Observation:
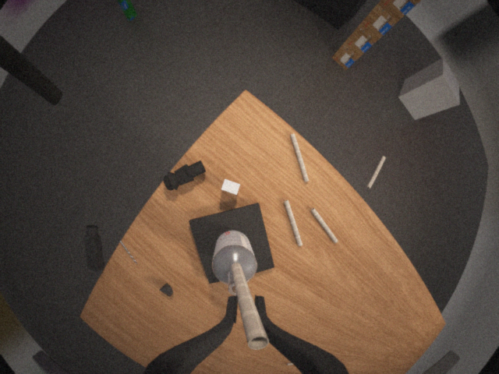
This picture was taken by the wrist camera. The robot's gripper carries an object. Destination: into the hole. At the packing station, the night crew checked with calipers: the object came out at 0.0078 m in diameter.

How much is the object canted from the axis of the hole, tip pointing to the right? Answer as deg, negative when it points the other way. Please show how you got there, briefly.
Tip at (236, 267)
50 mm back along its center line: (245, 300)
If it were straight, that would be at (240, 304)
The difference has a component of 5.4 px to the right
At about 1.9 px/mm, that's 5.4 / 1.9 = 2.8 mm
Its tail end leans asin(2.8 / 50) = 3° that way, so its tip points to the left
=> -3

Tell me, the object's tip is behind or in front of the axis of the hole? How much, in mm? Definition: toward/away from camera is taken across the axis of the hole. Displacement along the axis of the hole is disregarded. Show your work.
Tip at (236, 267), hole at (236, 289)
Gap along the axis ≈ 21.5 mm
Pushed straight in, it lands at (235, 257)
Its miss has a component of 31.9 px toward the viewer
Scale that way ≈ 0.95 px/mm
Offset = 31.9 / 0.95 = 33.6 mm
=> 33.6 mm in front

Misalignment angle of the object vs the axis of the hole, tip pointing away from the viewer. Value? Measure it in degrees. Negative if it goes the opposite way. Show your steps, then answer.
Tip at (236, 267)
50 mm back along its center line: (245, 300)
If it were straight, that would be at (240, 304)
The difference has a component of 4.0 px toward the viewer
At about 1.44 px/mm, that's 4.0 / 1.44 = 2.8 mm
Its tail end leans asin(2.8 / 50) = 3° that way, so its tip points away from the viewer
=> +3
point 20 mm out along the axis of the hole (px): (237, 300)
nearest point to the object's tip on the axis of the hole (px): (237, 301)
